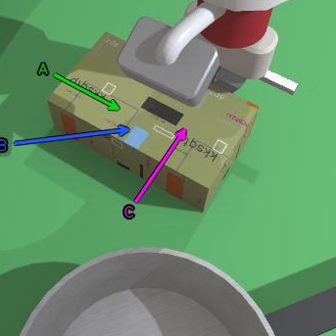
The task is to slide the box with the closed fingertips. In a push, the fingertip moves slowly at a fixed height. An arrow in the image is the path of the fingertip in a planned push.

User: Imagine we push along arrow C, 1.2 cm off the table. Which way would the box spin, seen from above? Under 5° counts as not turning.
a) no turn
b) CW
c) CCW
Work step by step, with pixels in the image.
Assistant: The push goes from (136, 201) to (184, 130).
In the image, it goes mostly up.
The center of mass is at (152, 118). Projected to the push's height, it's at (152, 125).
The push's line passes right of the center of mass.
Pushing up, right of the center of mass, turns it counterclockwise.
Answer: c
